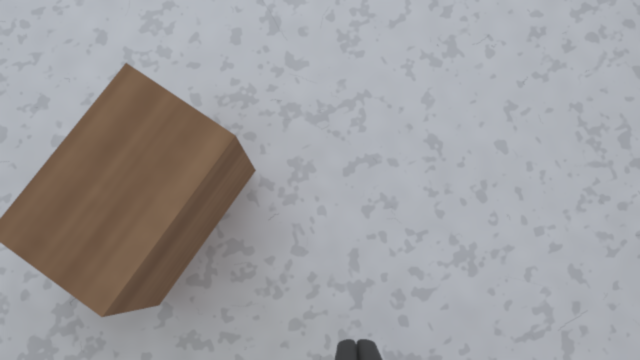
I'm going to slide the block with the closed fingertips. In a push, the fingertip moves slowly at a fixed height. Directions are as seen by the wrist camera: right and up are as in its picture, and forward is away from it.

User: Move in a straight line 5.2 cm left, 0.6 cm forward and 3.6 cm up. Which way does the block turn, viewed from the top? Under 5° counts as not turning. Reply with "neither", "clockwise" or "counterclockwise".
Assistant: neither
